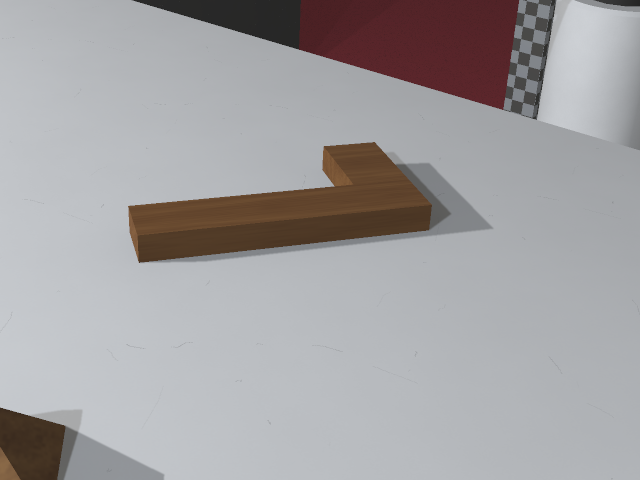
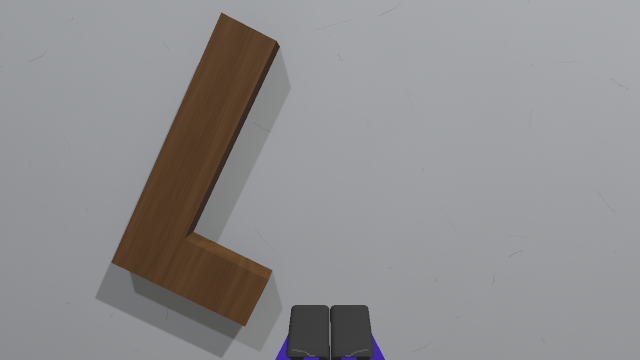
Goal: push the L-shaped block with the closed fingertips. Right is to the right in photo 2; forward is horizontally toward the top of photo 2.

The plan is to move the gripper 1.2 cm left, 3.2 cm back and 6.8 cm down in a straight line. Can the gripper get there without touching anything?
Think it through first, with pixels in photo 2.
Path of the gripper's tip: (329, 331) to (302, 318)
Height above the table: 8.7 cm to 1.9 cm
Nothing is in the way.
Answer: Yes.
